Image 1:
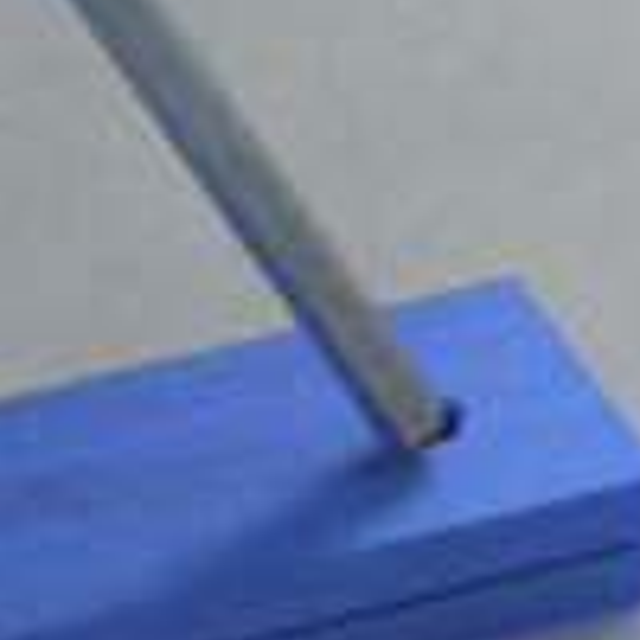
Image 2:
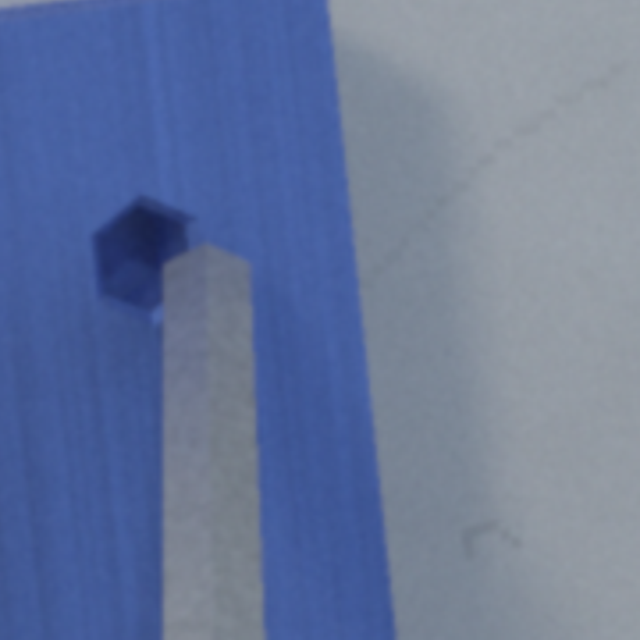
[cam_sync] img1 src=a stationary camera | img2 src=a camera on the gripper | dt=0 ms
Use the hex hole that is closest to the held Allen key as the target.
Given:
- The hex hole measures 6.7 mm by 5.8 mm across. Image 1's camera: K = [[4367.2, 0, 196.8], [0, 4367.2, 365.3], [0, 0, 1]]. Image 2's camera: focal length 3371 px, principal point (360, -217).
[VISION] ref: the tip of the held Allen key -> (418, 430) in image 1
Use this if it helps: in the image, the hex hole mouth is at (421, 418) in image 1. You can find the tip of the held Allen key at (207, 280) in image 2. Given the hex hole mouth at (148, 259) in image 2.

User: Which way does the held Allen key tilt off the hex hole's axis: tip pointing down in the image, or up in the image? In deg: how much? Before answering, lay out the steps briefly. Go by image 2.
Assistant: Tip at (207, 280)
20 mm back along its center line: (210, 489)
If it were straight, that would be at (337, 316)
The difference has a component of 201.1 px down in the image
At about 18.4 px/mm, that's 201.1 / 18.4 = 10.9 mm
Its tail end leans asin(10.9 / 20) = 33° that way, so its tip points up in the image
=> Up, 33 degrees
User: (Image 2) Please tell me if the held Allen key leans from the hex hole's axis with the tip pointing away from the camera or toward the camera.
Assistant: Away
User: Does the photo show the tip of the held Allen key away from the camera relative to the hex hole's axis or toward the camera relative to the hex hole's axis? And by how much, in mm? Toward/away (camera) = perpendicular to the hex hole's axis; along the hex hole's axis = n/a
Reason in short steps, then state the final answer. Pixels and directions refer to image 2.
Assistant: Image 2: tip at (207, 280), hex hole at (148, 259)
Image 1: tip at (418, 430), hex hole at (421, 418)
Let g be the gap along the axis, d the offset away from image 2's camera, and s the offset downward in image 2
s ≈ 0.3 mm
In image 2 it looks 3.8 mm out along the axis: 0.36 g + 0.93 d = 3.8
In image 1 it looks -0.9 mm out along the axis: 0.79 g - 0.61 d - 0.02 s = -0.9
Solving: g = 1.6 mm, d = 3.5 mm
=> Away, 3.5 mm
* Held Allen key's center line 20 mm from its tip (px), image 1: (284, 240)
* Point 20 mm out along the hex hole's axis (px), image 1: (427, 219)
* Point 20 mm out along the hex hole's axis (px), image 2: (272, 293)
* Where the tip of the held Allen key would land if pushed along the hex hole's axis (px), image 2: (198, 278)
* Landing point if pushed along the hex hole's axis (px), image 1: (417, 445)
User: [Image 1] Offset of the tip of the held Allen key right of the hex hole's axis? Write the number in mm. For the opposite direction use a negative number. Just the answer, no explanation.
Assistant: -0.2
